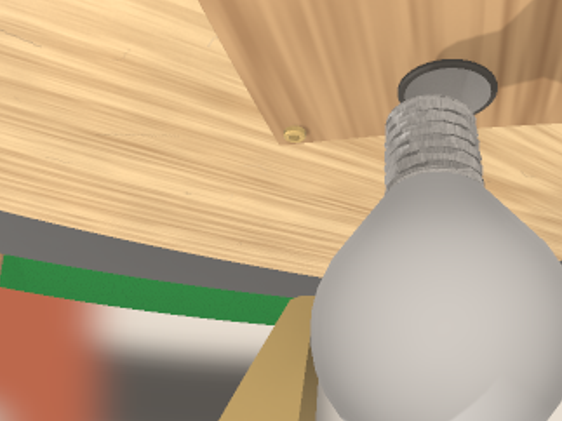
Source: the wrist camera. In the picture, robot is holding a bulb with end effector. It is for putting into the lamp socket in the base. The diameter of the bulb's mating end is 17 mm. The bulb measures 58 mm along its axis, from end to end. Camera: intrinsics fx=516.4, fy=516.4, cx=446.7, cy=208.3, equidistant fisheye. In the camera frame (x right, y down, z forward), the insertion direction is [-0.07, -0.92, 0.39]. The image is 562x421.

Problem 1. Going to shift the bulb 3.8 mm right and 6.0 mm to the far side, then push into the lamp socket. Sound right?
No. Swing the bulb's rear end 8° to the far side, pivoting on its leading end. Then make that move, and slide it straight in.
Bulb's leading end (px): (430, 123)
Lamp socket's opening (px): (447, 95)
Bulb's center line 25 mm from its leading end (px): (438, 245)
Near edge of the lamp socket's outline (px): (446, 68)
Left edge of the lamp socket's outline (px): (404, 98)
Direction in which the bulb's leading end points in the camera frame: [-0.07, -0.85, 0.52]
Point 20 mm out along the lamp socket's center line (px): (456, 183)
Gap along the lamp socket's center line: 10.4 mm
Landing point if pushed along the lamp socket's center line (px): (427, 78)
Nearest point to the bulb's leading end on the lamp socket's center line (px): (452, 138)
